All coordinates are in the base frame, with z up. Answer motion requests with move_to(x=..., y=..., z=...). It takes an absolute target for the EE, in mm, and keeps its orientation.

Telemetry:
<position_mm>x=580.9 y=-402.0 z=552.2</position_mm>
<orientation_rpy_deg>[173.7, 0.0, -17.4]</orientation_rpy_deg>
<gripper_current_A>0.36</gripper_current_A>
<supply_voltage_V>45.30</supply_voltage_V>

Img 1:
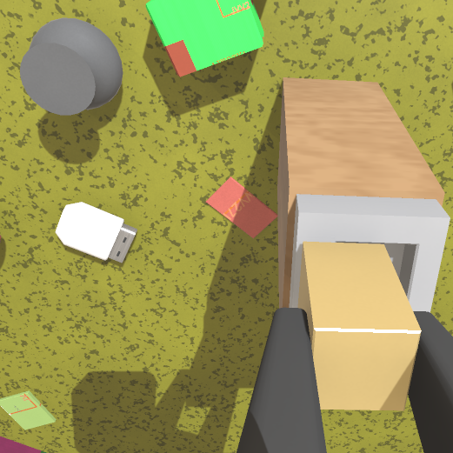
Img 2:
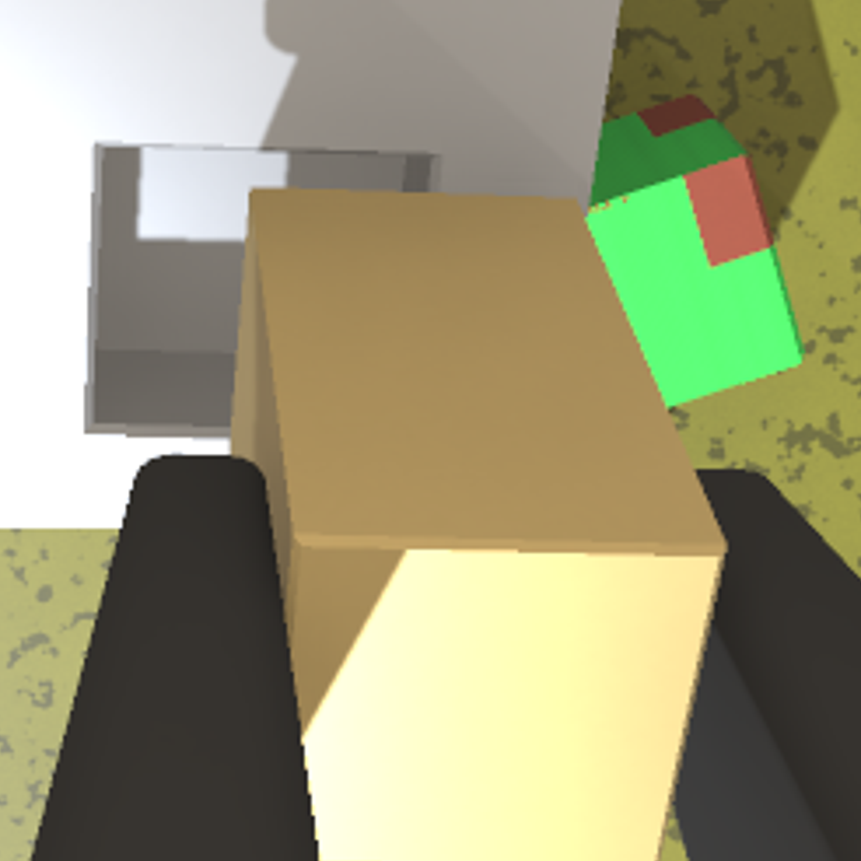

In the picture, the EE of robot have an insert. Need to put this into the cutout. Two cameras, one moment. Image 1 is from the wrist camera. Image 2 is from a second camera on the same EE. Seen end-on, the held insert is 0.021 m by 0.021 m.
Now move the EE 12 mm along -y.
move_to(x=580.9, y=-414.0, z=552.2)
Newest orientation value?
[173.7, 0.0, -17.4]
